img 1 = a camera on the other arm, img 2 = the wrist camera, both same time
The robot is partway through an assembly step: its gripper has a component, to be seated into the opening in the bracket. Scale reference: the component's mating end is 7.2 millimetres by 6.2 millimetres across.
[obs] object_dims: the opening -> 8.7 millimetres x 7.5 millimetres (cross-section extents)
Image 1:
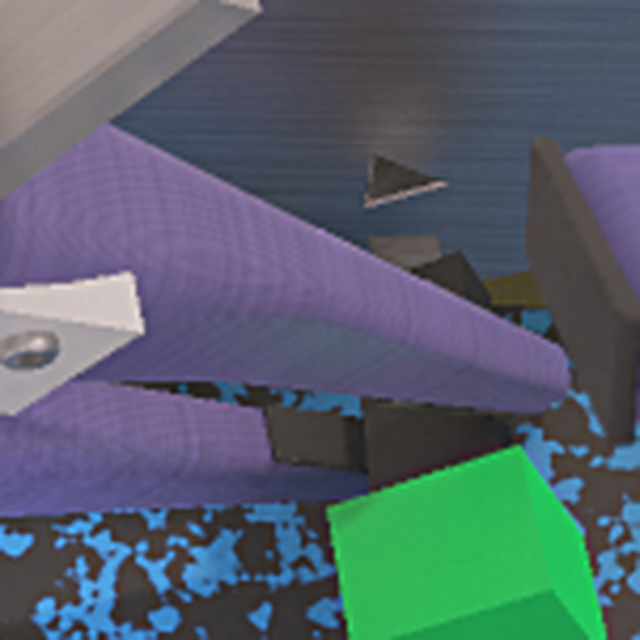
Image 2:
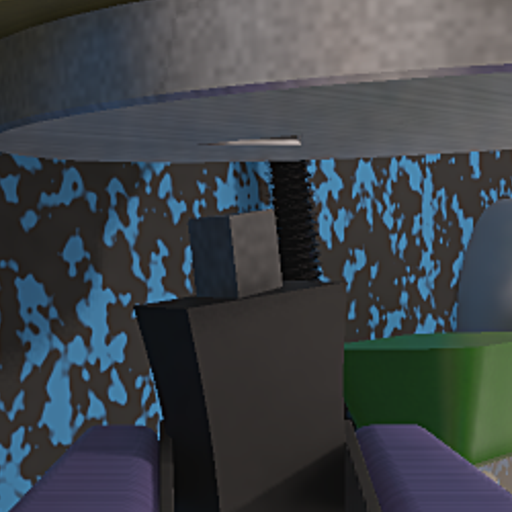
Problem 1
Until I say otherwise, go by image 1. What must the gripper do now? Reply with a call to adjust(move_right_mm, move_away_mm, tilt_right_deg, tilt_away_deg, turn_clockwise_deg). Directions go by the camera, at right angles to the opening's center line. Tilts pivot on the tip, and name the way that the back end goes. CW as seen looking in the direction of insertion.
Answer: adjust(0.1, -4.0, -5, 1, 29)
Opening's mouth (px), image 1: (394, 182)
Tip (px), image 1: (399, 247)
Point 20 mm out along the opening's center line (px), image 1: (408, 342)
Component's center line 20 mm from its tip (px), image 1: (432, 407)
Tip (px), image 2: (230, 214)
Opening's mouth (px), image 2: (265, 141)
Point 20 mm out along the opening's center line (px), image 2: (275, 394)
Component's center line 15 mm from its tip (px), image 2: (251, 396)
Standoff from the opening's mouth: 5.5 mm
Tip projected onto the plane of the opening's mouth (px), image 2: (227, 145)
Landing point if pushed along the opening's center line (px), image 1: (395, 204)
